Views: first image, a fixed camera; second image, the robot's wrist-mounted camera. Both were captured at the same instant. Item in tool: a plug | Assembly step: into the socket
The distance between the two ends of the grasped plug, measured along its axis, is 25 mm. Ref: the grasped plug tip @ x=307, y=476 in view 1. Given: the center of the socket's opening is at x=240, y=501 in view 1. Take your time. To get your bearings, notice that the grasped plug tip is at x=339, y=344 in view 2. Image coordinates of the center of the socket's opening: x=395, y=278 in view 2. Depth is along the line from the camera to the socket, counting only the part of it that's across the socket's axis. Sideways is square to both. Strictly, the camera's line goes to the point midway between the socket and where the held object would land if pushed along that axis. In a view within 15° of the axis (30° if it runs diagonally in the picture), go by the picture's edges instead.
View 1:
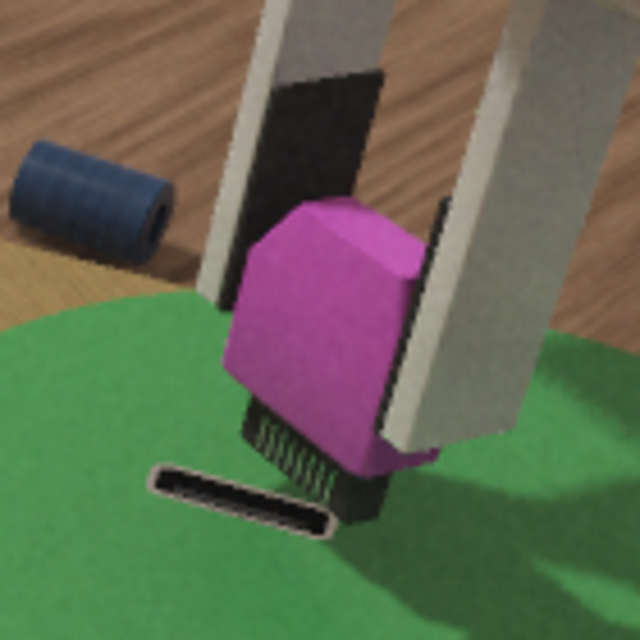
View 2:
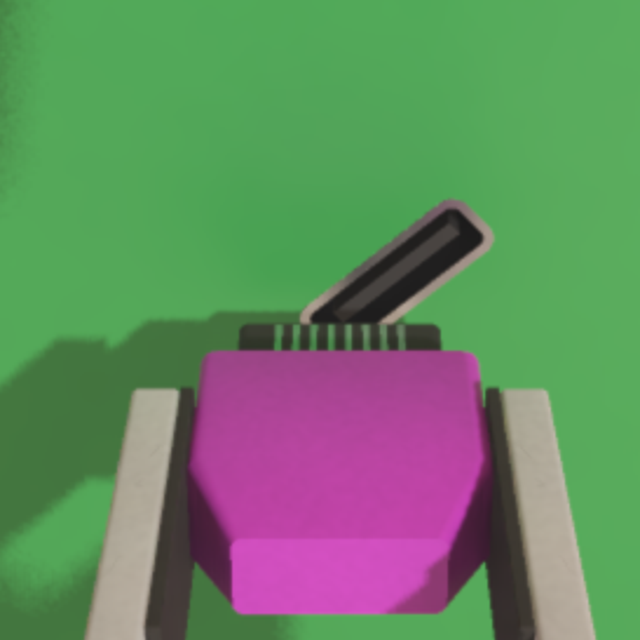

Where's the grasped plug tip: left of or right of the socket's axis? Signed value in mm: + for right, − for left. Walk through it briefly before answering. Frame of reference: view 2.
Leading end at x=339, y=344, socket at x=395, y=278
Gap along the axis ≈ 5.2 mm
Pushed straight in, it lands at x=340, y=307
Its miss has a component of 55.6 px left
Scale that way ≈ 12.46 px/mm
Offset = 55.6 / 12.46 = 4.5 mm
So: -4.5
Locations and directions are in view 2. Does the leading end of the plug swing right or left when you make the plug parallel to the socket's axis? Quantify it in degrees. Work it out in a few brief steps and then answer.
Leading end at x=339, y=344
20 mm back along its center line: x=339, y=518
If it were straight, that would be at x=336, y=516
The difference has a component of 2.9 px right
At about 15.11 px/mm, that's 2.9 / 15.11 = 0.2 mm
Its rear end leans asin(0.2 / 20) = 1° that way, so its leading end points left
So: Right, 1°
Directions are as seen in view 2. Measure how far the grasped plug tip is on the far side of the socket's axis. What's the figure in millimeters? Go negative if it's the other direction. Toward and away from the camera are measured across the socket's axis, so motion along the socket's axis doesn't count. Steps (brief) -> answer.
View 2: leading end at x=339, y=344, socket at x=395, y=278
View 1: leading end at x=307, y=476, socket at x=240, y=501
Let g be the gap along the axis, d the offset away from view 2's camera, and s the offset to the right in view 2
s ≈ -4.5 mm
In view 2 it looks 4.8 mm out along the axis: 0.52 g + 0.85 d + 0.03 s = 4.8
In view 1 it looks 3.7 mm out along the axis: 0.84 g + 0.4 d + 0.38 s = 3.7
Solving: g = 5.2 mm, d = 2.6 mm
So: 2.6
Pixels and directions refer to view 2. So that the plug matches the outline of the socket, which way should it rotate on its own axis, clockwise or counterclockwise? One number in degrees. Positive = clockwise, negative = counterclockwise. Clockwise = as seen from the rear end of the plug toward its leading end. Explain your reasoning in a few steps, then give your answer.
Across its leading end, its midline runs from x=239, y=344 to x=439, y=344
Matched to the socket, that would run from x=266, y=400 to x=415, y=286
So it's rolled about 42° clockwise
So: -42
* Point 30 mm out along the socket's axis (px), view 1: x=316, y=224
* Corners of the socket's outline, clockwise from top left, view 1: x=161, y=465, x=330, y=513, x=323, y=537, x=151, y=488
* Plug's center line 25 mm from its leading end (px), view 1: x=374, y=240
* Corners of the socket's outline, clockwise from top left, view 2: x=305, y=318, x=453, y=203, x=488, y=239, x=340, y=351
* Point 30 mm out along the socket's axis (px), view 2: x=406, y=534
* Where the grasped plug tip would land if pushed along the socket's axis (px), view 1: x=294, y=522
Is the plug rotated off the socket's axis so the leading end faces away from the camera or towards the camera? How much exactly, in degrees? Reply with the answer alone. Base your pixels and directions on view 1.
Towards, 1°
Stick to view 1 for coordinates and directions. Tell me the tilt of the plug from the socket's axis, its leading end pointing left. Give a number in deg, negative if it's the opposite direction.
0
